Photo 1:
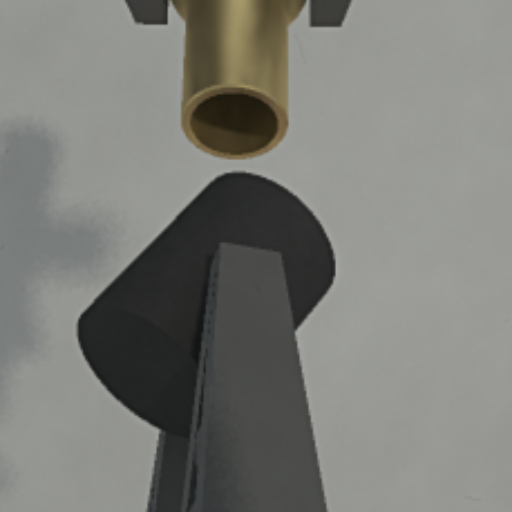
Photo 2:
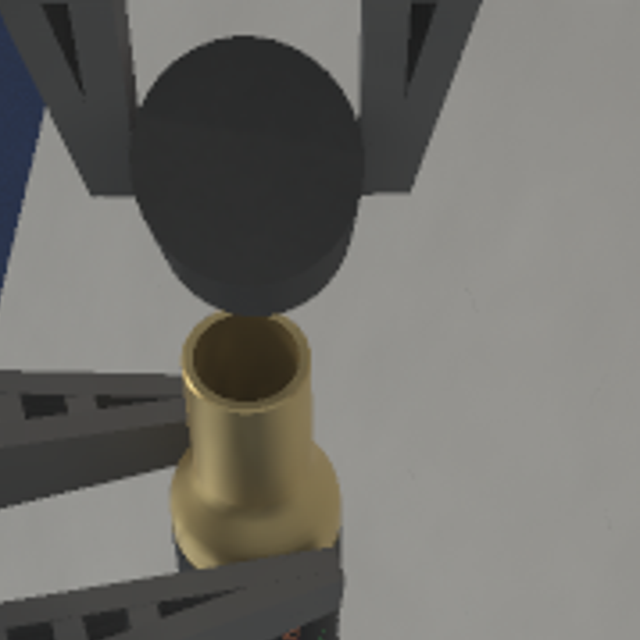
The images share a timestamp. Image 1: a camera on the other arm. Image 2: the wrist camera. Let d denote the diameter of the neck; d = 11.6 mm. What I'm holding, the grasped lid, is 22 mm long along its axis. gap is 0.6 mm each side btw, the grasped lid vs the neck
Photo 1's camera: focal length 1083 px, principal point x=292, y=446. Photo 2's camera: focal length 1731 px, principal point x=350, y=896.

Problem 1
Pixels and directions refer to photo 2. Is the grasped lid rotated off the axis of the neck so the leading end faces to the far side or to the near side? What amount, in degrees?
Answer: 33° to the far side

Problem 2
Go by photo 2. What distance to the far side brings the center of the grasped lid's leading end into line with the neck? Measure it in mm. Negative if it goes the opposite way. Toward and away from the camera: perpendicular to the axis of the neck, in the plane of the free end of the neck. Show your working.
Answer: Photo 2: leading end at x=254, y=212, neck at x=246, y=357
Photo 1: leading end at x=268, y=238, neck at x=234, y=124
Let g be the gap along the axis, d the offset away from photo 2's camera, and s the offset to the right in photo 2
s ≈ 1.4 mm
In photo 2 it looks 11.4 mm out along the axis: 0.61 g + 0.79 d - 0.01 s = 11.4
In photo 1 it looks 3.9 mm across the axis (right is positive): 0.98 d - 0.19 s = 3.9
Solving: g = 13.2 mm, d = 4.3 mm
=> -4.3

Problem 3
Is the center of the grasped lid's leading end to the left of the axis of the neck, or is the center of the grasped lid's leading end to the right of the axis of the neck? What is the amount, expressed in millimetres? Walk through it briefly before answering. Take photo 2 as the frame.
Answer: Leading end at x=254, y=212, neck at x=246, y=357
Gap along the axis ≈ 13.2 mm
Pushed straight on, it lands at x=259, y=318
Its miss has a component of 15.7 px right
Scale that way ≈ 11.22 px/mm
Offset = 15.7 / 11.22 = 1.4 mm
=> 1.4 mm right
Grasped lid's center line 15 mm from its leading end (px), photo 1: x=187, y=329
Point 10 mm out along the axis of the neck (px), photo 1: x=232, y=199
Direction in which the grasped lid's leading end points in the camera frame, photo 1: [0.52, -0.69, 0.50]
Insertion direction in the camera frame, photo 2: [-0.02, 0.35, 0.94]
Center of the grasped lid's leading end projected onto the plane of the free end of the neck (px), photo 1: x=269, y=140

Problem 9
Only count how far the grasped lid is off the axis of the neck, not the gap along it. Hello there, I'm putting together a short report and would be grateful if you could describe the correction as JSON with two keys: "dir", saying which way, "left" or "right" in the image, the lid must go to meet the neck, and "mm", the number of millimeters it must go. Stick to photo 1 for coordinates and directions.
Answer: {"dir": "left", "mm": 3.8}

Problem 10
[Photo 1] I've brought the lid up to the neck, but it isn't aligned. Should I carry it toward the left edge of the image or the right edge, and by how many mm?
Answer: The left edge, 3.8 mm
